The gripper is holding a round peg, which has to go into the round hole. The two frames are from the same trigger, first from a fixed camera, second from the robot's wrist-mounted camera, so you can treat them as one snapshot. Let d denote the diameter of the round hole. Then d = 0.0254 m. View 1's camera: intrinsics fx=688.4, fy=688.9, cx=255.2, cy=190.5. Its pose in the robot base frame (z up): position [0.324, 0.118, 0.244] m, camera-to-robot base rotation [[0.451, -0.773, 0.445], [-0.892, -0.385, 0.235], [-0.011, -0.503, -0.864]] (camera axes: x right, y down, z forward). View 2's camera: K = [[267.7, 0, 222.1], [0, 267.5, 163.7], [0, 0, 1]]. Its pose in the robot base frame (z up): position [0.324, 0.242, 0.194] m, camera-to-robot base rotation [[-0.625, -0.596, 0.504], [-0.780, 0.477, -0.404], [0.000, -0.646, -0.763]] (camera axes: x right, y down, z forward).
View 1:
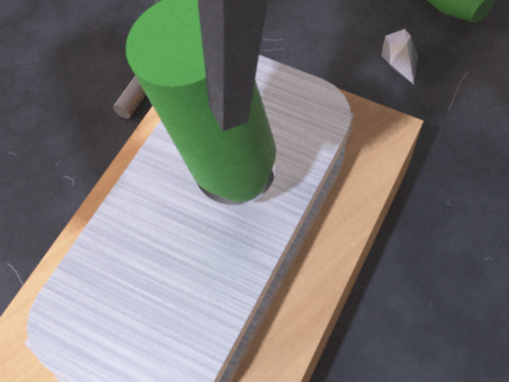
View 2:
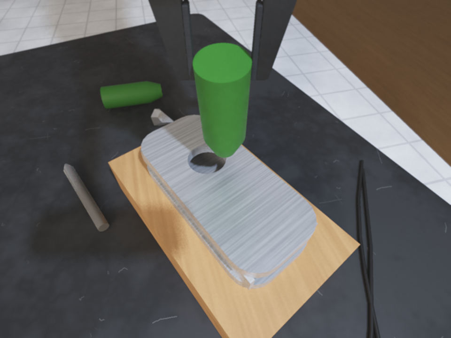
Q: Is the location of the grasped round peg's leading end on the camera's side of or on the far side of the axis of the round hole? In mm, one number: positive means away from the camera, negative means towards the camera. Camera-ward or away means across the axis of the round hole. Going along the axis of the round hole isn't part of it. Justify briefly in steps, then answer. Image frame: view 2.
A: View 2: lower end at (224, 147), round hole at (206, 158)
View 1: lower end at (242, 180), round hole at (234, 169)
Let g be the gap along the axis, d the offset away from view 2's camera, and s the offset to the right in view 2
s ≈ 11.5 mm
In view 2 it looks 6.0 mm out along the axis: 0.66 g + 0.75 d - 0.04 s = 6.0
In view 1 it looks 2.1 mm across the axis (right is positive): 0.92 d + 0.38 s = 2.1
Solving: g = 12.6 mm, d = -2.5 mm
So: -2.5

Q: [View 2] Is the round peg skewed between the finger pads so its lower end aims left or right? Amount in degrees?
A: 1° right

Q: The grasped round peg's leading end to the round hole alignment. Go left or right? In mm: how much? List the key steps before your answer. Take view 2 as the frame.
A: Lower end at (224, 147), round hole at (206, 158)
Gap along the axis ≈ 12.6 mm
Pushed straight in, it lands at (224, 161)
Its miss has a component of 17.6 px right
Scale that way ≈ 1.52 px/mm
Offset = 17.6 / 1.52 = 11.6 mm
So: 11.6 mm left

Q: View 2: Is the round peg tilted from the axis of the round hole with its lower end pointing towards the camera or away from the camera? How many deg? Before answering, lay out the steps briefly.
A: Lower end at (224, 147)
50 mm back along its center line: (223, 87)
If it were straight, that would be at (225, 75)
The difference has a component of 10.7 px towards the camera
At about 1.21 px/mm, that's 10.7 / 1.21 = 8.8 mm
Its rear end leans asin(8.8 / 50) = 10° that way, so its lower end points away from the camera
So: 10° away

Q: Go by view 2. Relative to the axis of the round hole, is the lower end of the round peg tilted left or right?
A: Right

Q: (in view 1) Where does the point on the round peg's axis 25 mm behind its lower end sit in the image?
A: (223, 135)

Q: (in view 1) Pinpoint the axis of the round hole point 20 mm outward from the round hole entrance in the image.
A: (232, 132)

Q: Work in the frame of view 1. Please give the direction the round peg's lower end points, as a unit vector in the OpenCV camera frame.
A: [0.18, 0.45, 0.88]

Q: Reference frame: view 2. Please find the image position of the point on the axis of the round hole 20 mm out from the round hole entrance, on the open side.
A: (205, 136)

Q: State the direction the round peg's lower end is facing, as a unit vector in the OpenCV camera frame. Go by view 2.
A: [0.02, 0.50, 0.87]

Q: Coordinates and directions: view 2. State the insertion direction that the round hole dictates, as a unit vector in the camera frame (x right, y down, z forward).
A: [0.00, 0.65, 0.76]

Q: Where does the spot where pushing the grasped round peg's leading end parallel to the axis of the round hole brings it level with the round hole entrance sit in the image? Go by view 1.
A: (243, 201)
